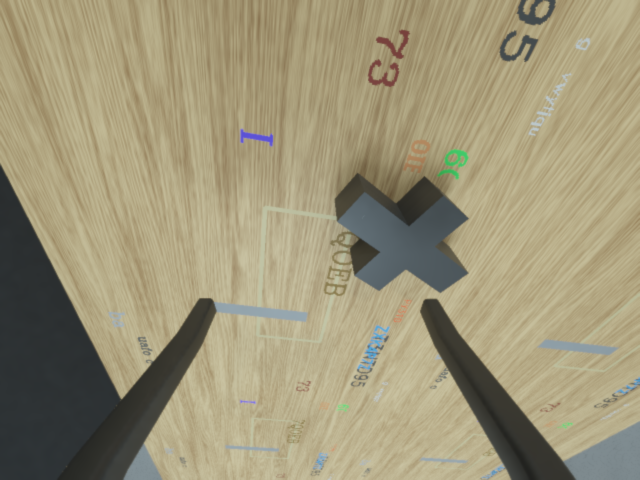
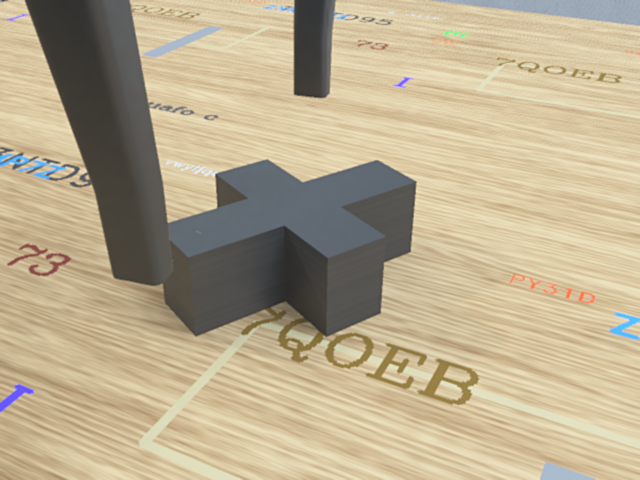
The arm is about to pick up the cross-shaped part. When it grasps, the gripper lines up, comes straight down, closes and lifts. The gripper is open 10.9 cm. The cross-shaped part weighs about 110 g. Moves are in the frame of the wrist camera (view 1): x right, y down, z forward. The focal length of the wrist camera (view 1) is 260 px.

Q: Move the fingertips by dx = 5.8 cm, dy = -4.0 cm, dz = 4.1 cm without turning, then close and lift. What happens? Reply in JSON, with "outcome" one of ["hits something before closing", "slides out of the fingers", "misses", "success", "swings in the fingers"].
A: {"outcome": "success"}
